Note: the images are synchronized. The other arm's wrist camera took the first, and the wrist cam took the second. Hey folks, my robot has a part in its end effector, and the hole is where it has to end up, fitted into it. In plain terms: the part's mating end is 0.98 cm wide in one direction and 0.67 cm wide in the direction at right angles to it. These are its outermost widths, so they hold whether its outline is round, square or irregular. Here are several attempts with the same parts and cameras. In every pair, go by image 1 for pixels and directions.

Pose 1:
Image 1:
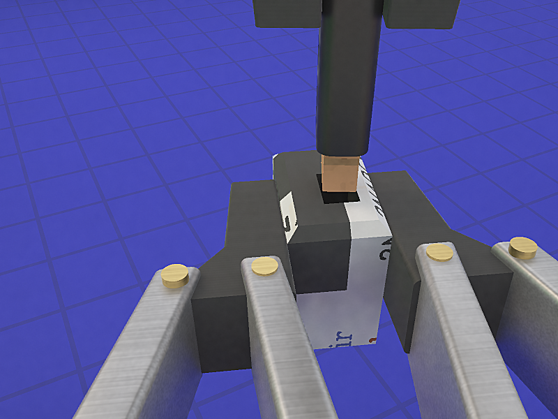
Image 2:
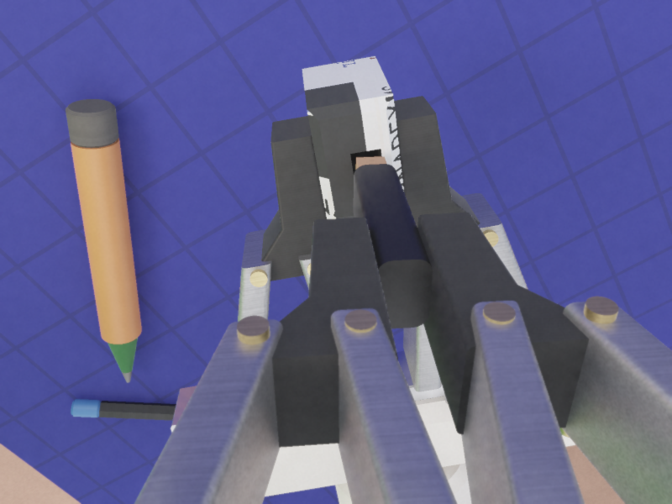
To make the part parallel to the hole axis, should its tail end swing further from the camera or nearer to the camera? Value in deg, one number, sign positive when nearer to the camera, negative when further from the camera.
0
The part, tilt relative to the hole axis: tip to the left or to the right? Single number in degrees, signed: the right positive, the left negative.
0
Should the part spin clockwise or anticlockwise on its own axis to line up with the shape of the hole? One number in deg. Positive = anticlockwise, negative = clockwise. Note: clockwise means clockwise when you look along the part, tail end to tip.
8

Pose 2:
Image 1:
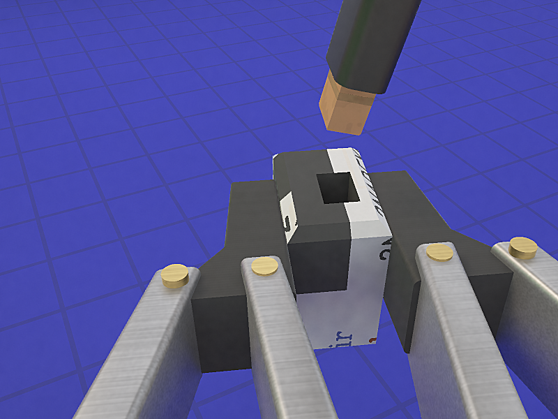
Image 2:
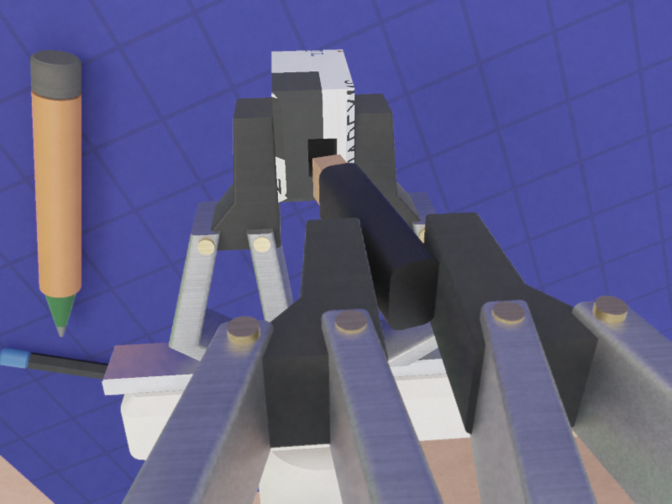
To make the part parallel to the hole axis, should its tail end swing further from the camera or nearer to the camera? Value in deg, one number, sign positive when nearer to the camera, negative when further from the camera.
3
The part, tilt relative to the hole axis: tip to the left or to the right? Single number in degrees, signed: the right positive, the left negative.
-14
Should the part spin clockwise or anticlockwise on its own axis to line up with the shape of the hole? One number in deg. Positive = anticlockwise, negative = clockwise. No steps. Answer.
0

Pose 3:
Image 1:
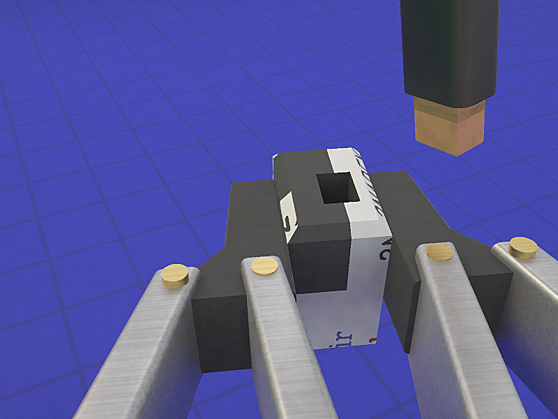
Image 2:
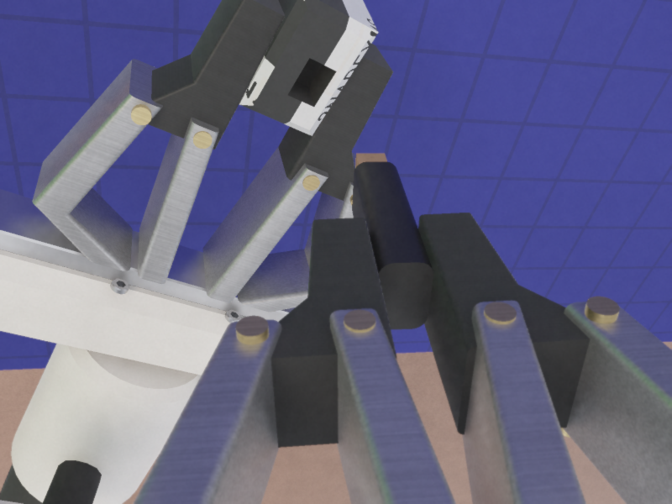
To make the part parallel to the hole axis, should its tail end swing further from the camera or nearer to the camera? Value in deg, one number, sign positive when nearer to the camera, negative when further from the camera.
3
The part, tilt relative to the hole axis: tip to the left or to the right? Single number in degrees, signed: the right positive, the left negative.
10
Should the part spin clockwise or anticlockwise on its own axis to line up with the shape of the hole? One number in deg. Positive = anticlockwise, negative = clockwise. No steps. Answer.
-28
